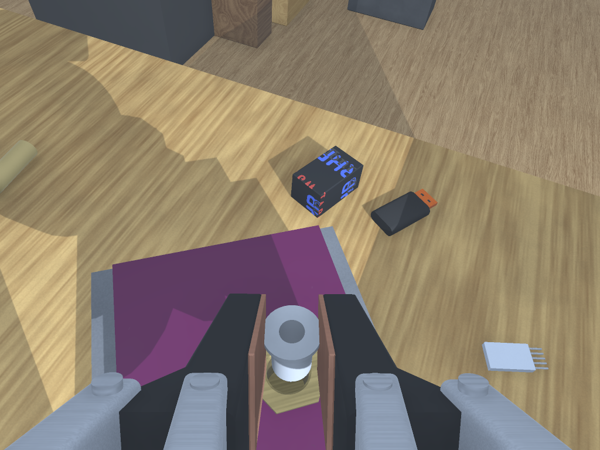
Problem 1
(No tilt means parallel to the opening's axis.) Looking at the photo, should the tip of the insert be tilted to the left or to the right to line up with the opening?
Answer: To the left.
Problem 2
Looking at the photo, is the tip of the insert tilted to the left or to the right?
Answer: To the right.
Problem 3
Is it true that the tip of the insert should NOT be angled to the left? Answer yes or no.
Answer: no
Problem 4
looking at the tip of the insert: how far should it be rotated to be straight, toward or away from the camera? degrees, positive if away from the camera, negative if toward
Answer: +4°
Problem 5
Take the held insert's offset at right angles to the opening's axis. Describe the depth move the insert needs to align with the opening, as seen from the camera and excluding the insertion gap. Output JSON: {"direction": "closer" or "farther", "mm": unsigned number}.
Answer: {"direction": "farther", "mm": 1}
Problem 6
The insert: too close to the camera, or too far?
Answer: Too close
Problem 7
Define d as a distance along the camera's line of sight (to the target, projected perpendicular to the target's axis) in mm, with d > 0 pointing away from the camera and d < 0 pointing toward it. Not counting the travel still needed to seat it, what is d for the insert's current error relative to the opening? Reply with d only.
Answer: -1
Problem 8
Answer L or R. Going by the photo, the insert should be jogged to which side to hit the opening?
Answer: L
